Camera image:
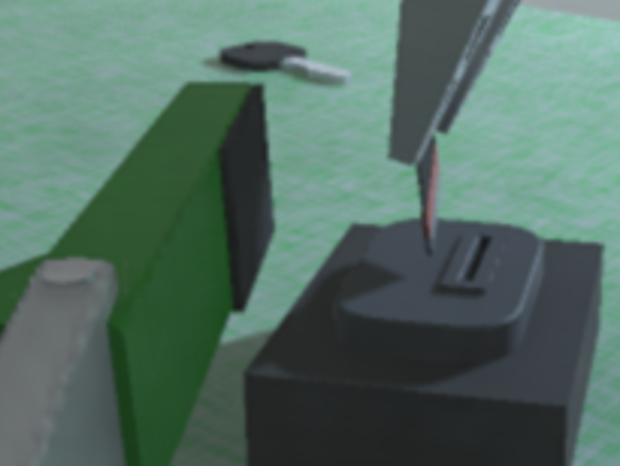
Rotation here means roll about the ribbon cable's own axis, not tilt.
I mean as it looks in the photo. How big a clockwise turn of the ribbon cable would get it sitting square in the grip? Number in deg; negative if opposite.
+5
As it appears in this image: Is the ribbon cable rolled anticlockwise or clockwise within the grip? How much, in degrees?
anticlockwise, 5°
